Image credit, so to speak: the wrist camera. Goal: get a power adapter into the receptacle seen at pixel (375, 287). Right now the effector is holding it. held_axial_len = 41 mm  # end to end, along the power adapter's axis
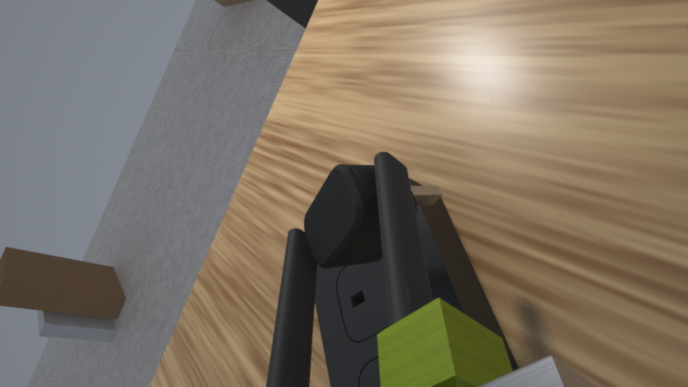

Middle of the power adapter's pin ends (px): [420, 213]
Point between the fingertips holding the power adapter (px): [343, 201]
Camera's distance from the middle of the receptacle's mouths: 18.0 cm
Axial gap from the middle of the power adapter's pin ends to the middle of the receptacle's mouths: 4.8 mm
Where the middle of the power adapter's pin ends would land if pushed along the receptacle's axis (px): [427, 216]
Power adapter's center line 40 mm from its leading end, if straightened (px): [346, 178]

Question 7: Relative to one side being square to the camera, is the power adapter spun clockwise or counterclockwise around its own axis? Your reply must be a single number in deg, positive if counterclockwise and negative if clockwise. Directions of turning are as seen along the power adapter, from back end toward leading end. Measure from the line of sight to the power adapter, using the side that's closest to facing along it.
+34

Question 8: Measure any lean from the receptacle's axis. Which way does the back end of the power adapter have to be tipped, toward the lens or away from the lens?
Toward the lens

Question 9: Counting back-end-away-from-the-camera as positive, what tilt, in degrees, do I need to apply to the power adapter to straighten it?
-7 degrees

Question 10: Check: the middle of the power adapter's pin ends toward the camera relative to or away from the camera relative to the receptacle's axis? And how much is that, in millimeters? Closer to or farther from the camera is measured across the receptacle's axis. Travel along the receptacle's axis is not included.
Toward, 13.8 mm

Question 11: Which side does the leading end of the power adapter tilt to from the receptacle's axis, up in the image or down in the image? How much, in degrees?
Up, 20°

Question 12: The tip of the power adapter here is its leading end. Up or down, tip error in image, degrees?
Up 20°
